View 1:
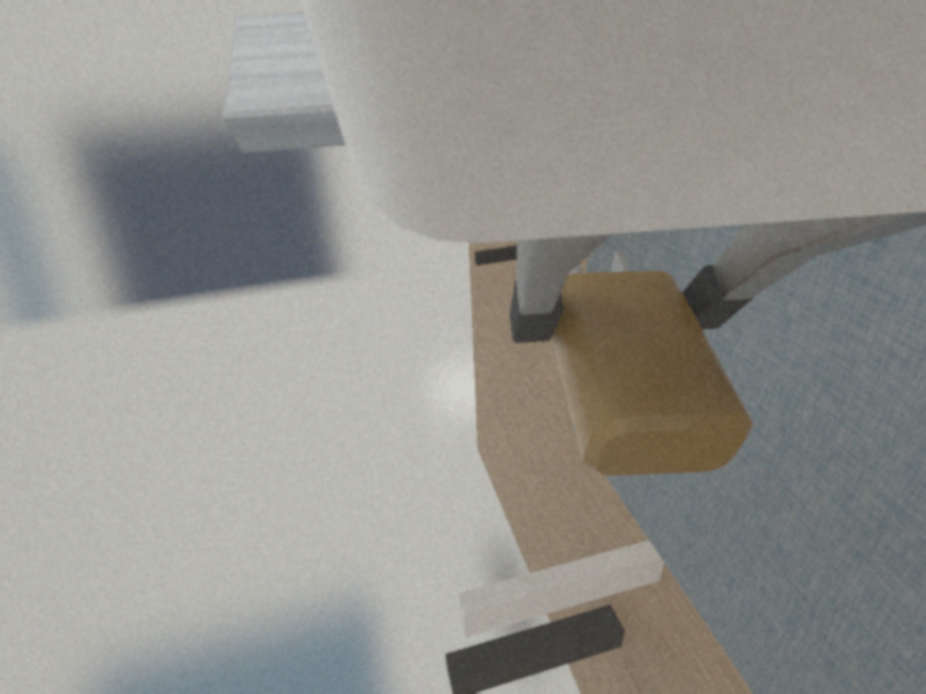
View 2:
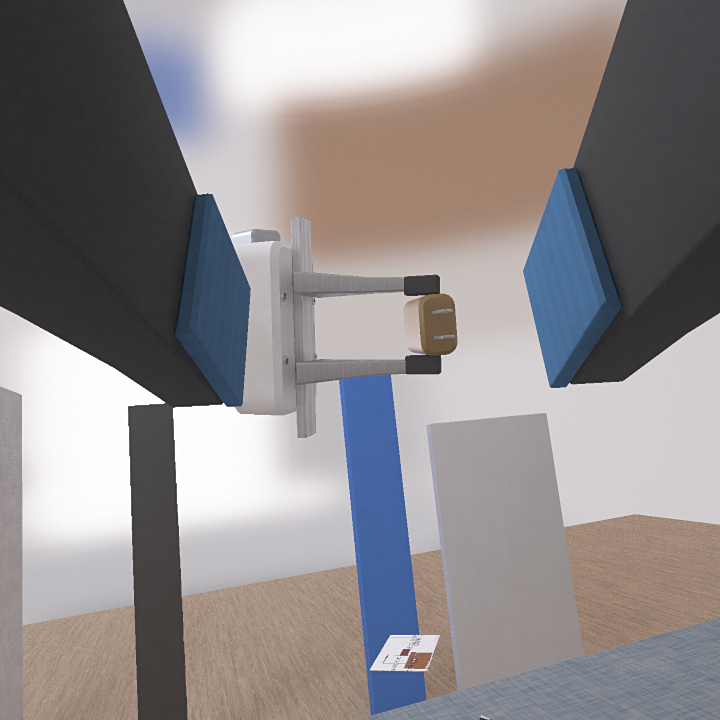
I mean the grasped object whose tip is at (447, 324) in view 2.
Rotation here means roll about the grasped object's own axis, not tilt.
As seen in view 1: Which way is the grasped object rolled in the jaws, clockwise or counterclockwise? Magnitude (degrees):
3.4° clockwise
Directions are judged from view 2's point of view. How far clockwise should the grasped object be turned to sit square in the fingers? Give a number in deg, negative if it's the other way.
3.4
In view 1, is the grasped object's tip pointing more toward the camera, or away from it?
away
